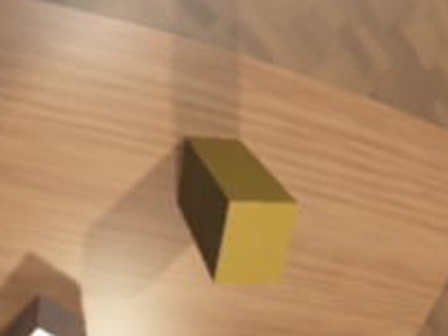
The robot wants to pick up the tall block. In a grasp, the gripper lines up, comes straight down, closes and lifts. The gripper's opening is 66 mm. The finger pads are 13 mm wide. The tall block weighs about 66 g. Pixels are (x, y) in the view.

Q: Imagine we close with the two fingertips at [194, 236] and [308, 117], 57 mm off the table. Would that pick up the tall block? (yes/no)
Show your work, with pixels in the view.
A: Way in: a finger hits the tall block at [216, 269].
Answer: no
